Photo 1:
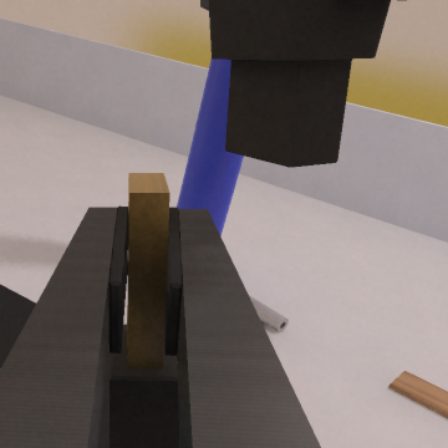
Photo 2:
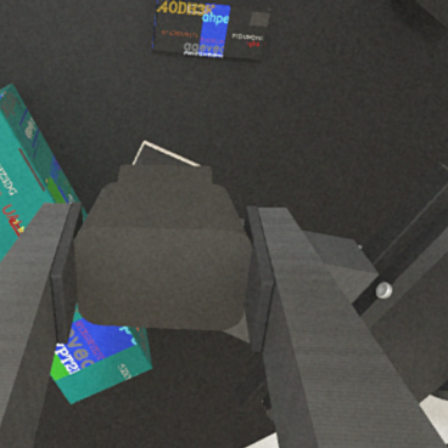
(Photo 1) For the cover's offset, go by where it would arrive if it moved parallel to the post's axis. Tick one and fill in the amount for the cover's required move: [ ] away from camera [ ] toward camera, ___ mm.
Toward camera, 16.0 mm
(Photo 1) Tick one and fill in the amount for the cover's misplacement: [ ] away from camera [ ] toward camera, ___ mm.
Away from camera, 16.0 mm
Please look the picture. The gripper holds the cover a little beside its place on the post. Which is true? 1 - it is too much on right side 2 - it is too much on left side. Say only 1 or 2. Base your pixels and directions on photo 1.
1
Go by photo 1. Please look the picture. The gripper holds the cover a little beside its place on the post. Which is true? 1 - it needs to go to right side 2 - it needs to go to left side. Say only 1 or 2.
2
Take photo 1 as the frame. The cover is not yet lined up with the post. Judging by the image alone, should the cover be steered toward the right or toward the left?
Toward the left
